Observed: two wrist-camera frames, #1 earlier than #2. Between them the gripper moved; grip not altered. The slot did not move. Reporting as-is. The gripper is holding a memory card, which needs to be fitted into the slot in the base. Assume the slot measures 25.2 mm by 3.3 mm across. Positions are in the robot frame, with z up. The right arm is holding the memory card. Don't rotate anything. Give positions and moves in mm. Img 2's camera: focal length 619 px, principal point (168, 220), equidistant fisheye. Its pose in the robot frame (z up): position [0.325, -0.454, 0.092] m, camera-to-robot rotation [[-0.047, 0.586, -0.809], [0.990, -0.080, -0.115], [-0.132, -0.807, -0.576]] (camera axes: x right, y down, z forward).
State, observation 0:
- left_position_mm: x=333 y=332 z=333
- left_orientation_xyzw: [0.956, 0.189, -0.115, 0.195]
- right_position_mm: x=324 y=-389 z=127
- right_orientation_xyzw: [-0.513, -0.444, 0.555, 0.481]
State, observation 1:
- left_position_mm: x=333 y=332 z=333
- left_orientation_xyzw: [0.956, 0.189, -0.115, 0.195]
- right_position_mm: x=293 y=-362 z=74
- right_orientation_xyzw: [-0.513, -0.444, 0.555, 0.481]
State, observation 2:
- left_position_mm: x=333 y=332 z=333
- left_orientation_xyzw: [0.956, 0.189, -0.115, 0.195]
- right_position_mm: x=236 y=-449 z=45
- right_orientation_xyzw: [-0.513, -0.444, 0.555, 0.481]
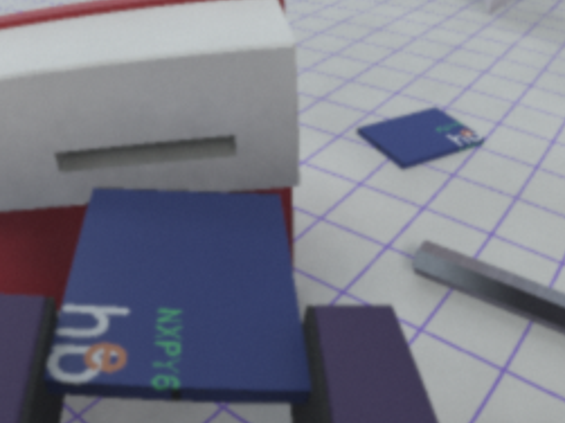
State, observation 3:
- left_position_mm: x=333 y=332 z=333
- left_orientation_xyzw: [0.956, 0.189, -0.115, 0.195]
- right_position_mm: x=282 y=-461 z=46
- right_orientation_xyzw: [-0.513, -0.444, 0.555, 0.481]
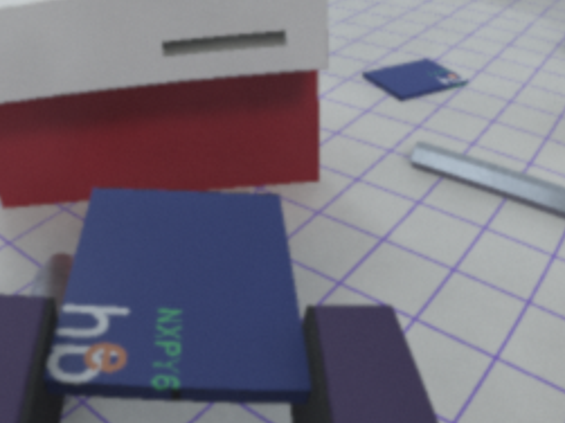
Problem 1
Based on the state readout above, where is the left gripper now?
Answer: x=333 y=332 z=333
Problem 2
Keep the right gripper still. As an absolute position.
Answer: x=282 y=-461 z=46
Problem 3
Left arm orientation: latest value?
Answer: [0.956, 0.189, -0.115, 0.195]
